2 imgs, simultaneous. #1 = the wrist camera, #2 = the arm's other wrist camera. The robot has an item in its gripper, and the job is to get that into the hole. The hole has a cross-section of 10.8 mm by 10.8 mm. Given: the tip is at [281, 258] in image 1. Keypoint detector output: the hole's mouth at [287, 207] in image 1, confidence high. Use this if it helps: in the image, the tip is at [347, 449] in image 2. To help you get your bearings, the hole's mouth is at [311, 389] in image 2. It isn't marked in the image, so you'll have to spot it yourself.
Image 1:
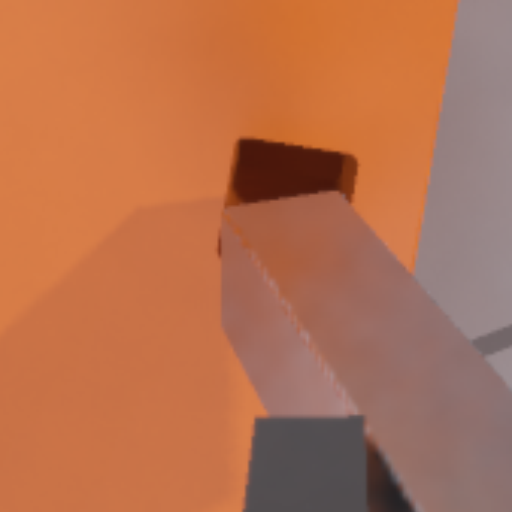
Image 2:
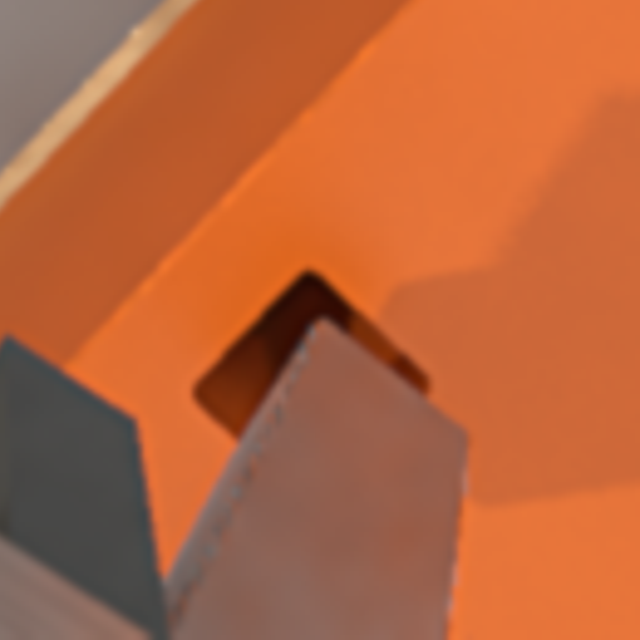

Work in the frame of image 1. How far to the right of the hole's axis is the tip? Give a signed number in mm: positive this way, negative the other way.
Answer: 0

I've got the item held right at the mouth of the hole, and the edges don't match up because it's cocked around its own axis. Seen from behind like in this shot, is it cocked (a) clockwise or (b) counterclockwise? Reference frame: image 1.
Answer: b

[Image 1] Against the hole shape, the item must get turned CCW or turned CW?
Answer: CW

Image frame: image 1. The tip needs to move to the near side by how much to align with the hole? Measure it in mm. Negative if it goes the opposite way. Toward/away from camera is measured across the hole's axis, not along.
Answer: +1

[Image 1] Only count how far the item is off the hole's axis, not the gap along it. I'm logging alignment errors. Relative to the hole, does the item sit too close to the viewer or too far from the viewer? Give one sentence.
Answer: It sits too far from the viewer.

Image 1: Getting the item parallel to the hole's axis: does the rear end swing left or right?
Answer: Left

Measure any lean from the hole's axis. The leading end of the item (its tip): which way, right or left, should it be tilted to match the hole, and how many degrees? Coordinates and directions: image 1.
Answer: Right, 20°
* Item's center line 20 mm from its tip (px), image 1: [370, 389]
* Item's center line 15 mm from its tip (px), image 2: [320, 532]
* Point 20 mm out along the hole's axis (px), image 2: [379, 583]
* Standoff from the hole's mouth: 8 mm
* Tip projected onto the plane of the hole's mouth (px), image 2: [322, 378]
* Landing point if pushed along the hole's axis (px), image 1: [285, 217]

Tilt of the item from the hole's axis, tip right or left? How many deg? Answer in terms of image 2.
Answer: 10° right

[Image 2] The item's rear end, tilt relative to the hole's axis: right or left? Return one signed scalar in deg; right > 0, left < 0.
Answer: -10

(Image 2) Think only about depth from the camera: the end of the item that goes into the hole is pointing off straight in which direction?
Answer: Away from the camera

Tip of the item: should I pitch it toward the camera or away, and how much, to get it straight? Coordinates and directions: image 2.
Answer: Toward, 17°
